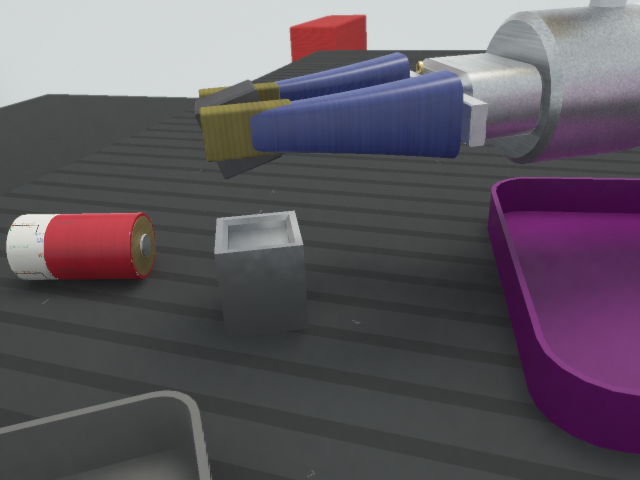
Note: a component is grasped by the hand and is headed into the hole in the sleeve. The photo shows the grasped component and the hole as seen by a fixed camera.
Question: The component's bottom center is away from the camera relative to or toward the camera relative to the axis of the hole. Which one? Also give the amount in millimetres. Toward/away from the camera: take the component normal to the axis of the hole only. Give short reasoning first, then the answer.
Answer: Bottom at [251, 160], hole at [257, 230]
Gap along the axis ≈ 28.2 mm
Pushed straight in, it lands at [258, 223]
Its miss has a component of 7.0 px away from the camera
Scale that way ≈ 0.99 px/mm
Offset = 7.0 / 0.99 = 7.1 mm
=> Away, 7.1 mm

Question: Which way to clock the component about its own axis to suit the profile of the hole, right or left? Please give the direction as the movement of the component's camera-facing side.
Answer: Left

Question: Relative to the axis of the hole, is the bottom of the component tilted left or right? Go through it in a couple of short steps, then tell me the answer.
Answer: Bottom at [251, 160]
20 mm back along its center line: [231, 114]
If it were straight, that would be at [246, 110]
The difference has a component of 15.2 px left
At about 2.6 px/mm, that's 15.2 / 2.6 = 5.8 mm
Its rear end leans asin(5.8 / 20) = 17° that way, so its bottom points right
=> Right
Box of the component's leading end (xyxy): [224, 143, 281, 179]
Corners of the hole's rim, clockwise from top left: [227, 221], [284, 215], [290, 240], [226, 247]
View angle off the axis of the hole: 65°
